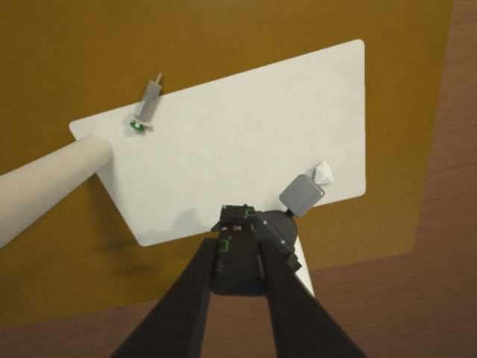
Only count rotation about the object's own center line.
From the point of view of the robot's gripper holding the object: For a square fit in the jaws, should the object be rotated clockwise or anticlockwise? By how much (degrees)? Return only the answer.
Anticlockwise, 3 degrees
